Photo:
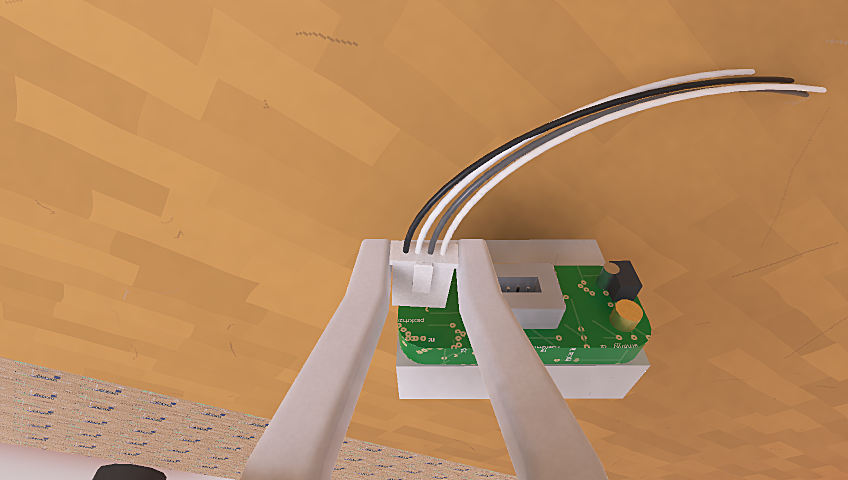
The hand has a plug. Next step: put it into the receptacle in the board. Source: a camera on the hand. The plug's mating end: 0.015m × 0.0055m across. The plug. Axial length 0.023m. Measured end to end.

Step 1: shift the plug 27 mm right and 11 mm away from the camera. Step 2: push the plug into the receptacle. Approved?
Not yet. Swing the plug's back end 5 deg left and 6 deg away from the camera, pivoting on its tip. Then make that move, and slide it straight in.

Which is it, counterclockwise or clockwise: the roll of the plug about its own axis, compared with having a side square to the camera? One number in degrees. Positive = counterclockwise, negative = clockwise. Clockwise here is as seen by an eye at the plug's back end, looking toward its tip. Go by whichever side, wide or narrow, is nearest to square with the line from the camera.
4

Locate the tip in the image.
(418, 298)

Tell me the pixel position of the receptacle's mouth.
(514, 284)

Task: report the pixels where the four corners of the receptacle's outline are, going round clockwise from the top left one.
(487, 277), (537, 277), (541, 292), (489, 292)

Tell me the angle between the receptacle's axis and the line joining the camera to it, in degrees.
40 deg

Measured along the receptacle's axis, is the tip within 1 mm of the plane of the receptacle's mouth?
Yes

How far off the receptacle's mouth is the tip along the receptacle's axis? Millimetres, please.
1 mm

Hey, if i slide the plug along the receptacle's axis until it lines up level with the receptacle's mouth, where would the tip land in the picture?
(418, 300)

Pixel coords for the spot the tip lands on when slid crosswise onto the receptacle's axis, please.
(514, 282)
